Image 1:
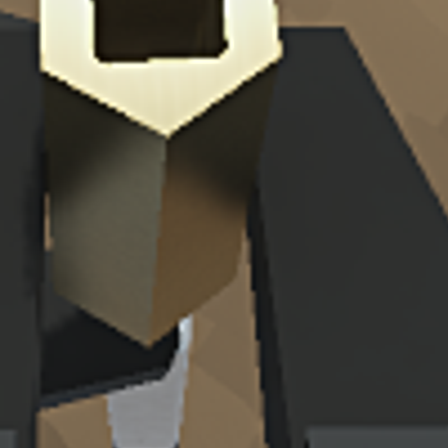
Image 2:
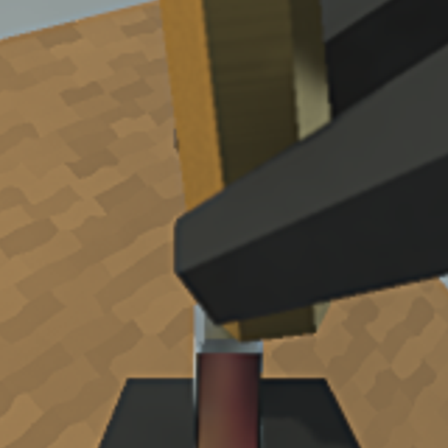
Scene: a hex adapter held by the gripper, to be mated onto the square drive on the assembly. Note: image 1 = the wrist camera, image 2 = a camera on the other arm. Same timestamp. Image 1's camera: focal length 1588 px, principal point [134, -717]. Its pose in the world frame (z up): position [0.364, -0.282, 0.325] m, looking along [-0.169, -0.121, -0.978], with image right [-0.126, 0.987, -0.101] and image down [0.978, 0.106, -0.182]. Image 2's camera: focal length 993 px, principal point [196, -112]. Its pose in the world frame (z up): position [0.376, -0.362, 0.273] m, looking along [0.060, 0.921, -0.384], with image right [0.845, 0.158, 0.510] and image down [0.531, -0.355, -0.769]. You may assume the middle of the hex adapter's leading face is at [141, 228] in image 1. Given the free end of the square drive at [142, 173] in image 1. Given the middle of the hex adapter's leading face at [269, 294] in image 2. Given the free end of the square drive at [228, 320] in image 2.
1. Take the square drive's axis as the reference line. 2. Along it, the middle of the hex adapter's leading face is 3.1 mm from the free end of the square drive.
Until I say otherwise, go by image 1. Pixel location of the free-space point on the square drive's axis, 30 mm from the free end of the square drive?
[140, 44]
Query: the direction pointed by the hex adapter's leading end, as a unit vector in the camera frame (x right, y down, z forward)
[-0.02, 0.74, 0.68]
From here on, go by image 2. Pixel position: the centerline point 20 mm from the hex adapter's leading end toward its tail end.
[251, 111]
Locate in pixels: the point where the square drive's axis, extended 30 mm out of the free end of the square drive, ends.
[232, 43]
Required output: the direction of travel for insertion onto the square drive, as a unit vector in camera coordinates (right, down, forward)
[0.00, 0.94, 0.35]
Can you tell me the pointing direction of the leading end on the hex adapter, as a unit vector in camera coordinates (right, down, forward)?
[0.11, 0.94, 0.32]
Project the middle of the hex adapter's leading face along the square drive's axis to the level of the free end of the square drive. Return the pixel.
[269, 320]
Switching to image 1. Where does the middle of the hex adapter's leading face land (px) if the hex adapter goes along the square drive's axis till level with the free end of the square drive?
[141, 238]
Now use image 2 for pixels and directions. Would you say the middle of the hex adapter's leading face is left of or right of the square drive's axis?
Right
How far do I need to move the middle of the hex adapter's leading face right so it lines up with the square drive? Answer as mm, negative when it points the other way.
-3.9
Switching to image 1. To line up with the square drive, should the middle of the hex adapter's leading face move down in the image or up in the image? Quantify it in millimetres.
3.9 mm up
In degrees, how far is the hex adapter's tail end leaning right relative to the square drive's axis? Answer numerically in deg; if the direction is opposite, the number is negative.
+1
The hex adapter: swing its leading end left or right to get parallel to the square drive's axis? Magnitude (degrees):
1° right
